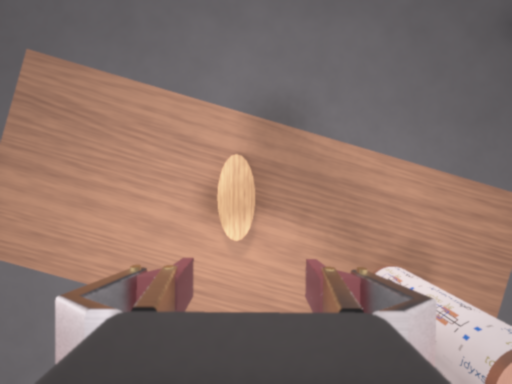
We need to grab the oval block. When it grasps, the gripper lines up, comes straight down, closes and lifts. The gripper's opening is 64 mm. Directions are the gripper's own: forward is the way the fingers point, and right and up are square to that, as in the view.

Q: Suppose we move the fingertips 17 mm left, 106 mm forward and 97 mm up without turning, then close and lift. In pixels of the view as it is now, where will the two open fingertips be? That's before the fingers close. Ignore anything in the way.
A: (204, 143) and (267, 144)

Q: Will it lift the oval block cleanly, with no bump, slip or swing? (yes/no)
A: no

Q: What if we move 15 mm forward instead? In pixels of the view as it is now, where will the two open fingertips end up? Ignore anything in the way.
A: (199, 268) and (300, 269)

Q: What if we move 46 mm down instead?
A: (192, 358) and (304, 358)

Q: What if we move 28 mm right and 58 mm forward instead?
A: (246, 250) and (323, 251)

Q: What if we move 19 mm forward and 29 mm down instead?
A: (200, 310) and (297, 310)
